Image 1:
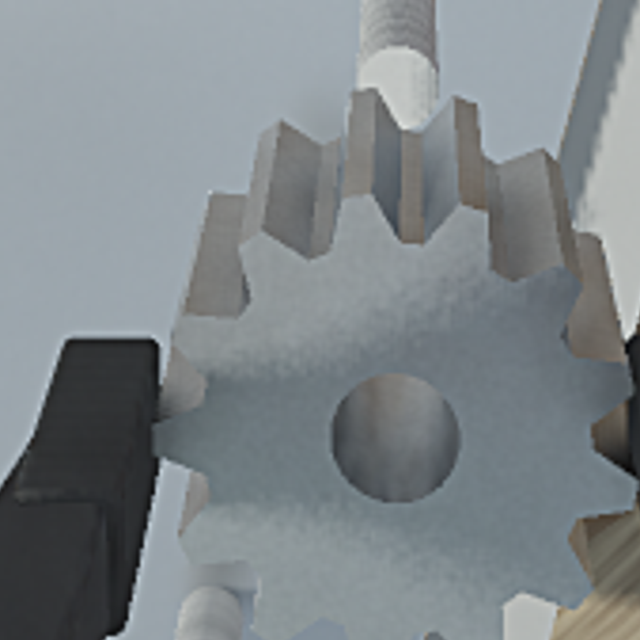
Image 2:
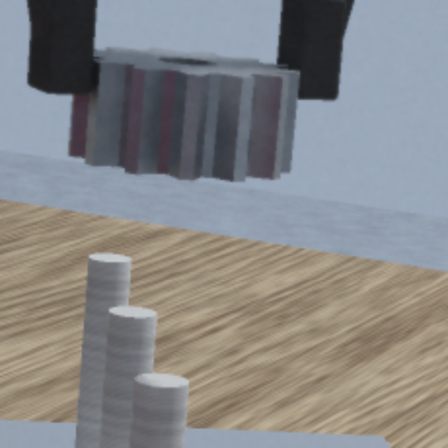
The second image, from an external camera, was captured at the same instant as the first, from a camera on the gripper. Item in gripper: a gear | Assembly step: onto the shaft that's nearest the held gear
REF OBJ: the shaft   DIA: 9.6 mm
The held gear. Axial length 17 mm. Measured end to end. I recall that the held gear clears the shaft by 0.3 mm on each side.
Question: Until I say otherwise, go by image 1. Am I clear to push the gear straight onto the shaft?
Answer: Yes. It's lined up and straight, so guide it straight on.
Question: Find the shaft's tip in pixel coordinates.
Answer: (398, 88)
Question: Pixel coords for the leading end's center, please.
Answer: (396, 300)
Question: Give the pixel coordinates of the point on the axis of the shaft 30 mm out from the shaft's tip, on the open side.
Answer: (398, 241)
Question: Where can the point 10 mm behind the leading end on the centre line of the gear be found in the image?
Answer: (395, 375)
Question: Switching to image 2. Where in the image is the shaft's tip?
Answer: (162, 380)
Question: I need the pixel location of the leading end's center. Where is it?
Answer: (179, 161)
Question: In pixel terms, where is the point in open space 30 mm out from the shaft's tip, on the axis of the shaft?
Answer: (175, 211)
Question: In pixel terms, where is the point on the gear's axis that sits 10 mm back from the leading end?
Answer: (184, 104)
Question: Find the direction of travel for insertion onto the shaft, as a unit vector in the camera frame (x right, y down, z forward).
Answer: [-0.08, 0.98, 0.21]
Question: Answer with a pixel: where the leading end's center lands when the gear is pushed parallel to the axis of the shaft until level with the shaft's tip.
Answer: (162, 379)
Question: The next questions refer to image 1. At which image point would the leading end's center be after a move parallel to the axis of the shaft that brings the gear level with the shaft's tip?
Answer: (397, 90)
